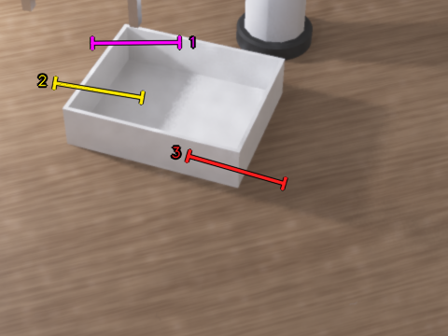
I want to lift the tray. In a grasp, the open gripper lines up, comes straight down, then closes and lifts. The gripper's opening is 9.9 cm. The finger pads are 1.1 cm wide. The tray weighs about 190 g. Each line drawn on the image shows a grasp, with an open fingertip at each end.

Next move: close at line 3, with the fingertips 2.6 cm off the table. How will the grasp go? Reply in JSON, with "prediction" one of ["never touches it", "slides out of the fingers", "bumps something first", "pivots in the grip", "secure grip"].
{"prediction": "bumps something first"}
